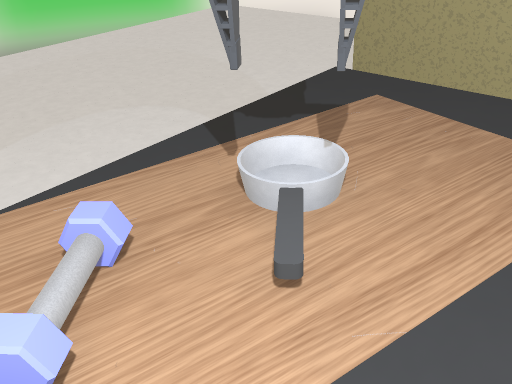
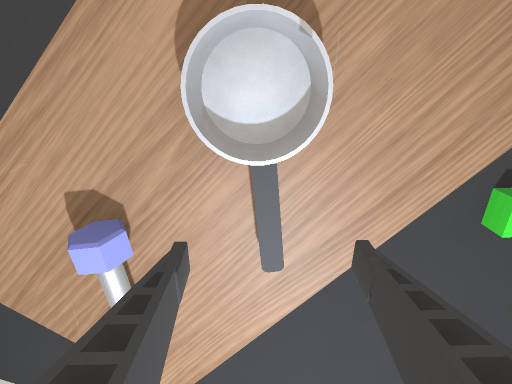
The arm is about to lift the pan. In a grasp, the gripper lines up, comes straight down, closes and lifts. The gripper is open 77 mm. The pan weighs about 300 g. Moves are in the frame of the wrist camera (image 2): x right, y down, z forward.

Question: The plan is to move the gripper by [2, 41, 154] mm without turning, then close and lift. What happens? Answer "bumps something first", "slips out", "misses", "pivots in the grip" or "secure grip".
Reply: pivots in the grip
